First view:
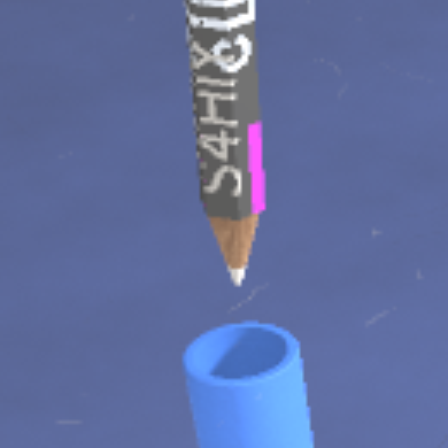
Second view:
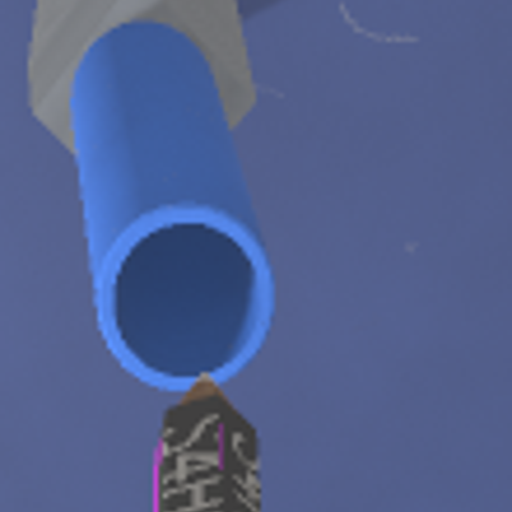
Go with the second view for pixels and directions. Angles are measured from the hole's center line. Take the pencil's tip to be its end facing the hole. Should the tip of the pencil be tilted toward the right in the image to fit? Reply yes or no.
no

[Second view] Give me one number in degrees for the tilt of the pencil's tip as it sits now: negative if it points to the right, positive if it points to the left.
-5°

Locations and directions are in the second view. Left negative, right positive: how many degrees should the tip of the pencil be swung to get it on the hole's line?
-5°

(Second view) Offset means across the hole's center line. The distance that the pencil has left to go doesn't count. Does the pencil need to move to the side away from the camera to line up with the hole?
No
